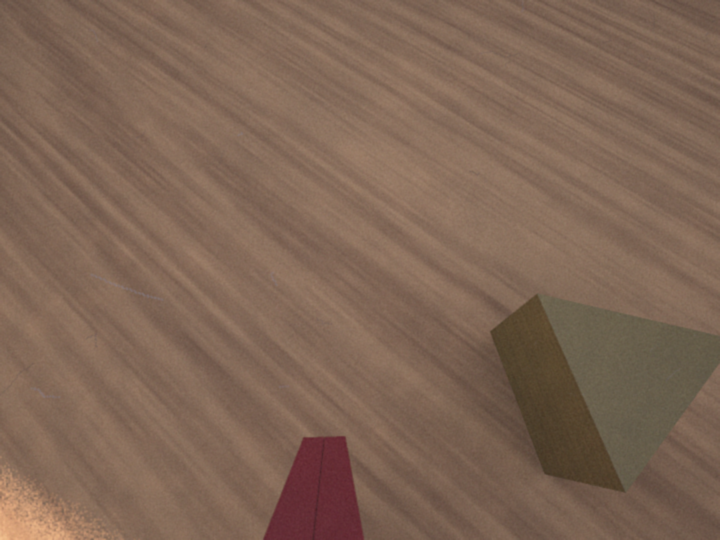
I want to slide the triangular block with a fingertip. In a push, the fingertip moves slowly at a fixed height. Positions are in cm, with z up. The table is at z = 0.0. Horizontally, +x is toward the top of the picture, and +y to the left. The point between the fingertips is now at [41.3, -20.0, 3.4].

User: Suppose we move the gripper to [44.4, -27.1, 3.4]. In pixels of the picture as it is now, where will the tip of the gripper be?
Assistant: [573, 338]

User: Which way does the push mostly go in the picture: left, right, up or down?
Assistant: right

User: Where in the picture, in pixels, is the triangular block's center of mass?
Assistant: [586, 379]

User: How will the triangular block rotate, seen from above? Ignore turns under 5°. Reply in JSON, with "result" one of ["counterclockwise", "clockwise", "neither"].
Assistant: {"result": "clockwise"}

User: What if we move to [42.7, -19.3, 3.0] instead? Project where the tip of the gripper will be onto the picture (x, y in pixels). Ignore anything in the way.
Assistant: [306, 401]

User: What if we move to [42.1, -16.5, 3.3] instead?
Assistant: [200, 422]

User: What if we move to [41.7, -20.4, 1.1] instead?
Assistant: [345, 438]

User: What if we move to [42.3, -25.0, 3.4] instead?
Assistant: [511, 415]

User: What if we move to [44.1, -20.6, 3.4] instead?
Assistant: [351, 347]
